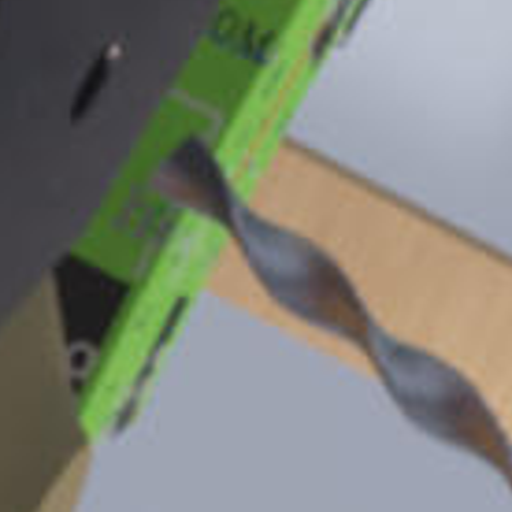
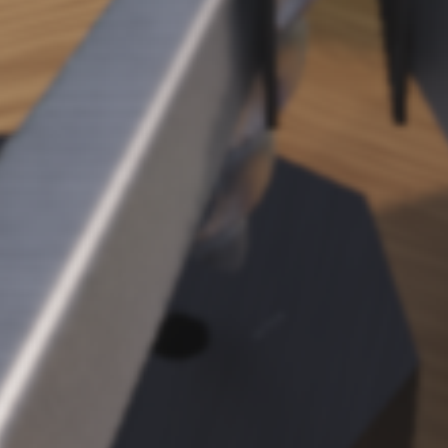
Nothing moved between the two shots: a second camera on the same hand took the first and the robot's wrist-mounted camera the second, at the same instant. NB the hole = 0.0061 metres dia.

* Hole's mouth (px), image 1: [94, 84]
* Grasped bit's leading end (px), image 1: [170, 157]
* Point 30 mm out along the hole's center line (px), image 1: [449, 272]
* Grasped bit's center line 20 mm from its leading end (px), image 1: [361, 330]
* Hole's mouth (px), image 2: [177, 334]
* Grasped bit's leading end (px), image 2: [213, 256]
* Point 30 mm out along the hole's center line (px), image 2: [154, 112]
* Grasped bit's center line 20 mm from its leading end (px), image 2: [250, 131]
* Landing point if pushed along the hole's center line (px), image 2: [217, 302]
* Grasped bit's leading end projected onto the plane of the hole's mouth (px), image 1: [93, 116]

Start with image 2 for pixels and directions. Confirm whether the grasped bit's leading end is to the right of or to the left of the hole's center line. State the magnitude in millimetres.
4 mm right

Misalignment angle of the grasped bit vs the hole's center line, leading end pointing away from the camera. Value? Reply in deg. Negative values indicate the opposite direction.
9

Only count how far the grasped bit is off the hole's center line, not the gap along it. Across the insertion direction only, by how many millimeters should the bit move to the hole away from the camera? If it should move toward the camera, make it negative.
-4 mm

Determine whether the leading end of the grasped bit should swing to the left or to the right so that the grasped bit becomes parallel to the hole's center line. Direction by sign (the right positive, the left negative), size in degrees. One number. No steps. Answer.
11

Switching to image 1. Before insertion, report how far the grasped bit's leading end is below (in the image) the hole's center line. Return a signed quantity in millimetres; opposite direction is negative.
2

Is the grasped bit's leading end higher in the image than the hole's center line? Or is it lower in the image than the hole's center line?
Lower
